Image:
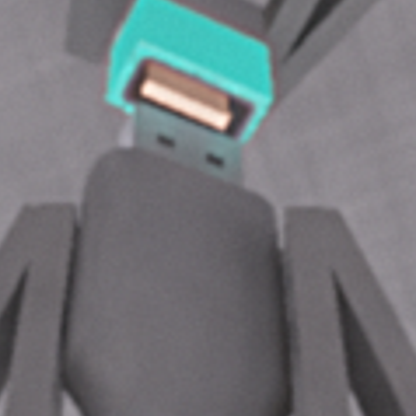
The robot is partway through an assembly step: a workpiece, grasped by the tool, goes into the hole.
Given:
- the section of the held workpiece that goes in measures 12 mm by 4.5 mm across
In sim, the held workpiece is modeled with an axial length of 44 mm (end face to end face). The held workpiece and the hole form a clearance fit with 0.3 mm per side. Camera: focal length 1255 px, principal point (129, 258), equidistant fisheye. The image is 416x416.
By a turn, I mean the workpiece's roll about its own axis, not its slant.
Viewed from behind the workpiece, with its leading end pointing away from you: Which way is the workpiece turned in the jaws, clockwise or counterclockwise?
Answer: Clockwise
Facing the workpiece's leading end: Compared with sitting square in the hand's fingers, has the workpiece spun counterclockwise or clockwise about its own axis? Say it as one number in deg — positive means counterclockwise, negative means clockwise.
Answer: 24
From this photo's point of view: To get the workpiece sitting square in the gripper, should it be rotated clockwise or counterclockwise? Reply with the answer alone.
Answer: Counterclockwise
